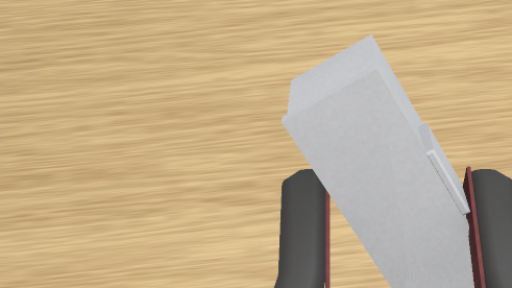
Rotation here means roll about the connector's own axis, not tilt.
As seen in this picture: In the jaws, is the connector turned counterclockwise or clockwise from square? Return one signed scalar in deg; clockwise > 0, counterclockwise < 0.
-31
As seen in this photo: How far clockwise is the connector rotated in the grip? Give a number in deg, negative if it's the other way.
-31
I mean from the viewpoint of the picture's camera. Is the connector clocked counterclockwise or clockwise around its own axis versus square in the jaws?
Counterclockwise
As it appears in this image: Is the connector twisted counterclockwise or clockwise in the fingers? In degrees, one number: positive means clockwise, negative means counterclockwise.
-31
